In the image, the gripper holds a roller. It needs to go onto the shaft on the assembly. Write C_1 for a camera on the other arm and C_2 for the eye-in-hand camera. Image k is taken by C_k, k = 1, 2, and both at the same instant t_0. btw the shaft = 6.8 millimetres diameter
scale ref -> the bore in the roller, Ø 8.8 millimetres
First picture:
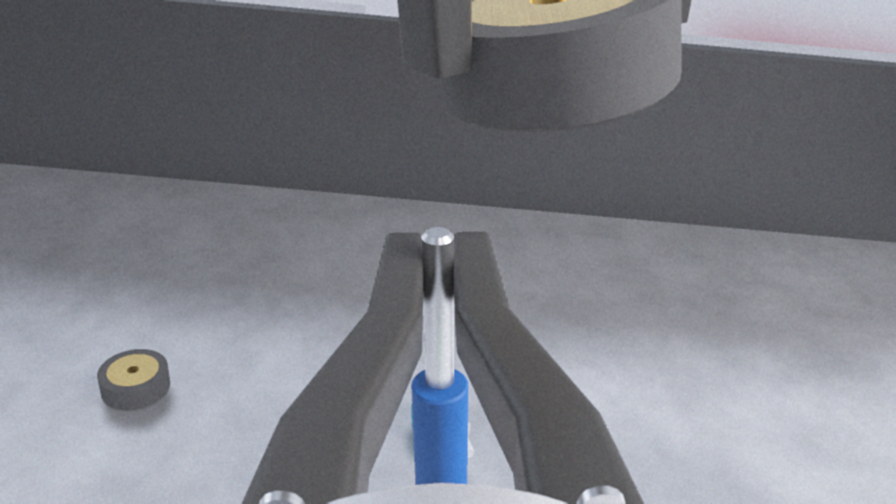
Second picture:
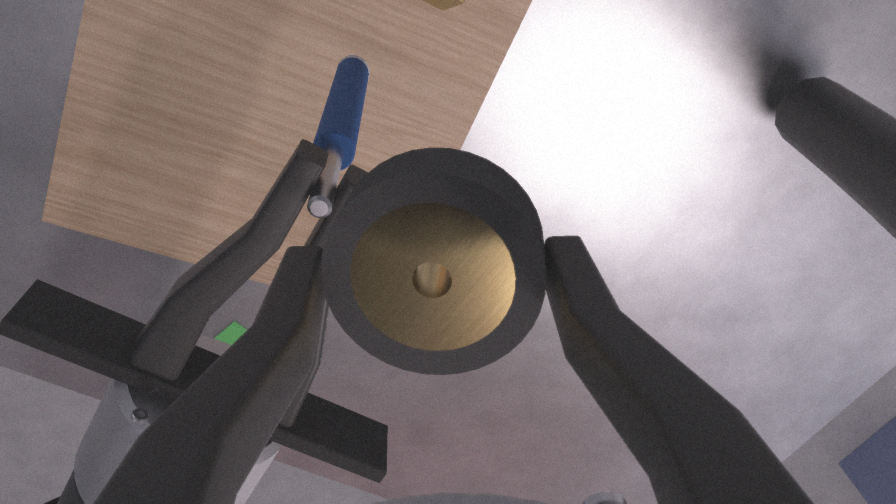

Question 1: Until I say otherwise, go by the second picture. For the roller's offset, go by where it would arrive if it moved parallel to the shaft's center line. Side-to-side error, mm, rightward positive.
32 mm

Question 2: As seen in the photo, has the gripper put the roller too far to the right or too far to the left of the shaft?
It has put it too far to the right.

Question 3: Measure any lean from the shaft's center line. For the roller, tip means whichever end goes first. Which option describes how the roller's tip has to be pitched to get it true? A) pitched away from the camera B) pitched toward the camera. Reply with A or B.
B

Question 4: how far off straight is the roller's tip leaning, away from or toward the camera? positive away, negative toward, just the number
+3.3°

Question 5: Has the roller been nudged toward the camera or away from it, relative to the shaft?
Toward it

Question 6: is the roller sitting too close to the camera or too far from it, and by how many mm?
too close to the camera, 6 mm

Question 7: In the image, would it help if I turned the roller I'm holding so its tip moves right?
No
